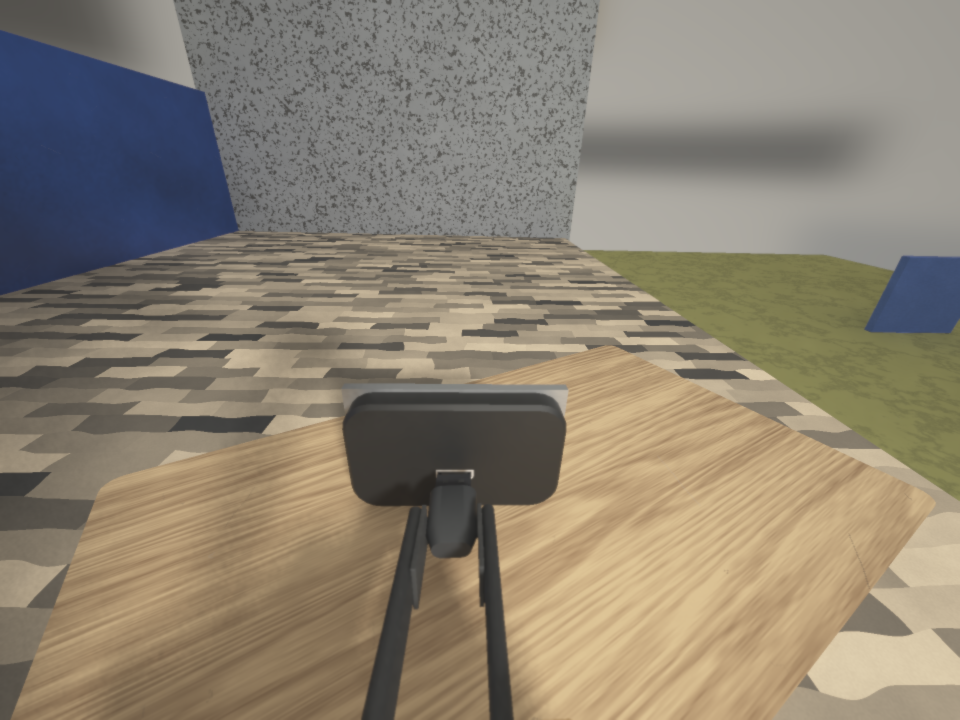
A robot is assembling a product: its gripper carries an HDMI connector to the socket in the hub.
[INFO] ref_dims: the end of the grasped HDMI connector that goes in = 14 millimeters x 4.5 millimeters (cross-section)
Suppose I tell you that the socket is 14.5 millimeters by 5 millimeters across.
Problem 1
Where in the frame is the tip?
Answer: [454, 477]
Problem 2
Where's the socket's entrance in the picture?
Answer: [454, 475]
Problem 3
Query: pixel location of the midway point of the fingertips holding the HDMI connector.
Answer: [452, 520]
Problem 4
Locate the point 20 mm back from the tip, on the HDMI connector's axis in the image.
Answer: [452, 517]
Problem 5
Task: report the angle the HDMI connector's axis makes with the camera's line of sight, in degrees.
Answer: 44
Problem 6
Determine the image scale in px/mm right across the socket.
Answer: 2.3
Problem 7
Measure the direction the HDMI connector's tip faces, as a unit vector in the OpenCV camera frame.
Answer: [-0.03, -0.45, 0.89]
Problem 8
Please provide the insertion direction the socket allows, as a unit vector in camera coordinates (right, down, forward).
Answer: [-0.03, -0.45, 0.89]
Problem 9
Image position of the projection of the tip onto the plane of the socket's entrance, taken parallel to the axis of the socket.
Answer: [454, 470]
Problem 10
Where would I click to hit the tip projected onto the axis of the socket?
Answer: [454, 483]
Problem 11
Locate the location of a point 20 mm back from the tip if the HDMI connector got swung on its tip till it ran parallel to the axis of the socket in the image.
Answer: [452, 517]
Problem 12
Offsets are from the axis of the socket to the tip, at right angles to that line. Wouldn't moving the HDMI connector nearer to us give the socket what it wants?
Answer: No
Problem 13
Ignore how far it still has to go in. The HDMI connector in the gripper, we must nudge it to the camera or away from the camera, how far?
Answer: Away from the camera, 3.2 mm.
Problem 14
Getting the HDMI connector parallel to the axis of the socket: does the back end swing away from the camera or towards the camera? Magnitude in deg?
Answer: 0°
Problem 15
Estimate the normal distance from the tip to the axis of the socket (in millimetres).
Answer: 3.2
